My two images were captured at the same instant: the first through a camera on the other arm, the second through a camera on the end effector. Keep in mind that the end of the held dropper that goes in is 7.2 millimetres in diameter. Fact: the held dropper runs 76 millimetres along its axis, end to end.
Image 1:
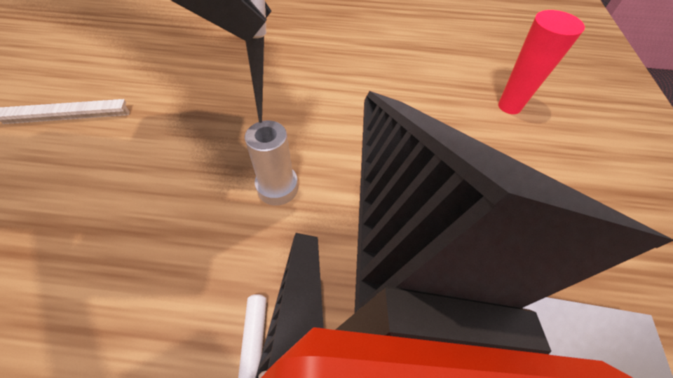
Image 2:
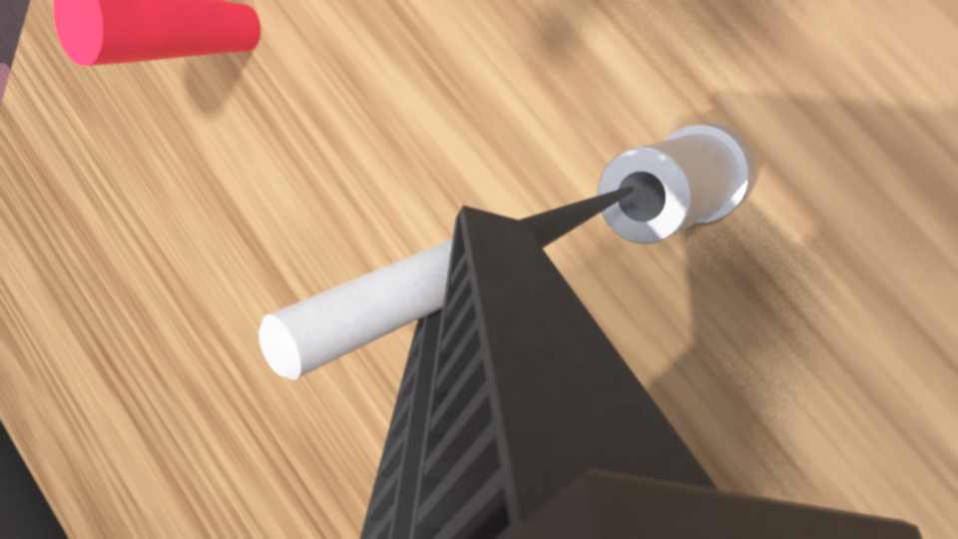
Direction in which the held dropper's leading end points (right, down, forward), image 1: [-0.10, 0.74, 0.67]
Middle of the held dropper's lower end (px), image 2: (630, 189)
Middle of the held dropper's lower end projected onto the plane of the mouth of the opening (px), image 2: (654, 181)
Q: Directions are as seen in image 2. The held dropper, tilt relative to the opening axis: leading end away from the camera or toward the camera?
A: Toward
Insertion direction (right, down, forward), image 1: [-0.02, 0.55, 0.83]
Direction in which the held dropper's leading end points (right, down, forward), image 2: [0.71, -0.33, 0.62]
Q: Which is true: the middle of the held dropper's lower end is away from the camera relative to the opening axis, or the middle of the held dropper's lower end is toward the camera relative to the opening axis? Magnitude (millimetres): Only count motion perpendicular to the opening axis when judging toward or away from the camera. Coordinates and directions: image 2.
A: Toward, 3.7 mm
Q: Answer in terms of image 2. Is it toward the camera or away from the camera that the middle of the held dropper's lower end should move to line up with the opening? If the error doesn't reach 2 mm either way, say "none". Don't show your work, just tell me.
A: Away
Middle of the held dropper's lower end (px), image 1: (260, 122)
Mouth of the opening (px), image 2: (641, 196)
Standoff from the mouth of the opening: 12.0 mm
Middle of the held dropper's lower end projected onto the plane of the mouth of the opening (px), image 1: (264, 141)
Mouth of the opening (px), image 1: (265, 134)
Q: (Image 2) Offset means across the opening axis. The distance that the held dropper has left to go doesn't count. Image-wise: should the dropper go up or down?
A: Down
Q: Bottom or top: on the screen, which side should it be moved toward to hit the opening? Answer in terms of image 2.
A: bottom
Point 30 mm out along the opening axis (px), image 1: (253, 81)
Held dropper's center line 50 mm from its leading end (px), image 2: (431, 279)
